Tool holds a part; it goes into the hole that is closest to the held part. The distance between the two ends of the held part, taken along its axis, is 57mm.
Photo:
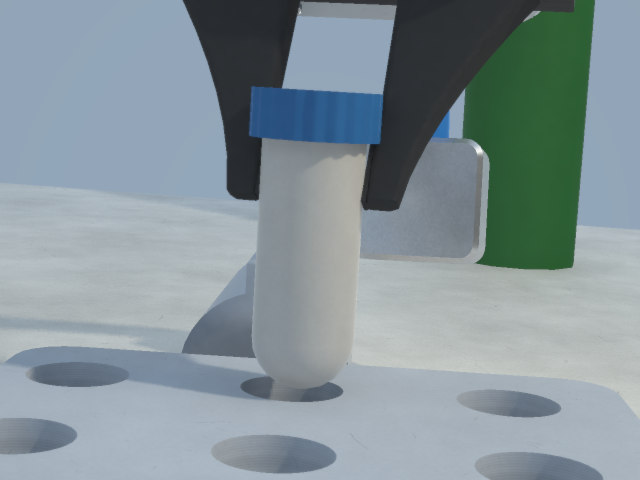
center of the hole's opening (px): [291, 388]
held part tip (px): [299, 386]
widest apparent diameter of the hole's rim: 103 px
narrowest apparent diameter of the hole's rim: 26 px
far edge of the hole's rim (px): [292, 376]
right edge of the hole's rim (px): [343, 391]
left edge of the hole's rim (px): [240, 385]
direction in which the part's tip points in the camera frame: [-0.06, 0.99, 0.12]
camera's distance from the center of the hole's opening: 23.5 cm
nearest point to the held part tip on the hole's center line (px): [292, 381]
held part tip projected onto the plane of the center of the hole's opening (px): [299, 393]
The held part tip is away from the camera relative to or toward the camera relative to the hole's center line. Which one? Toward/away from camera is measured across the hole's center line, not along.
toward
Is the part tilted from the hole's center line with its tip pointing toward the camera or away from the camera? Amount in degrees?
0°
